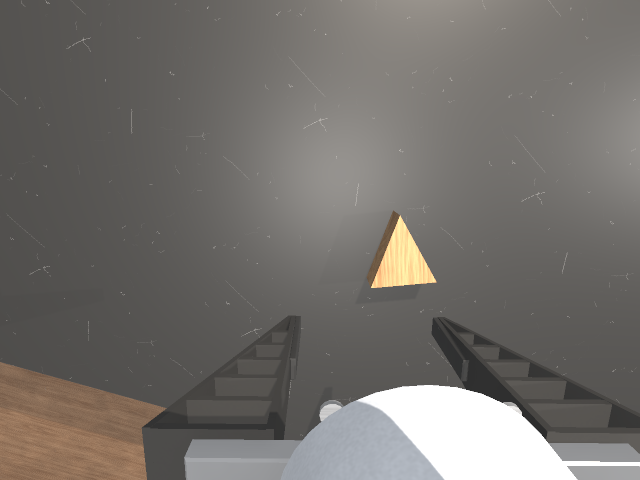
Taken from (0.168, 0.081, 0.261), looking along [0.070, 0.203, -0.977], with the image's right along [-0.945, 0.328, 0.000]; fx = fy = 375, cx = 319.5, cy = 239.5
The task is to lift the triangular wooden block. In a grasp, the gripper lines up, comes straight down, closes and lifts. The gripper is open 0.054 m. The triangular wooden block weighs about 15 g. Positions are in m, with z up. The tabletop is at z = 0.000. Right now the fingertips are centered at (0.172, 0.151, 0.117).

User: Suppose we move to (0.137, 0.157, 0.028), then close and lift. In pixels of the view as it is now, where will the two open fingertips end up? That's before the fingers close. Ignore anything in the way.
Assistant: (361, 255) and (445, 256)

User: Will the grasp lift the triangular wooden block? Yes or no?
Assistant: No
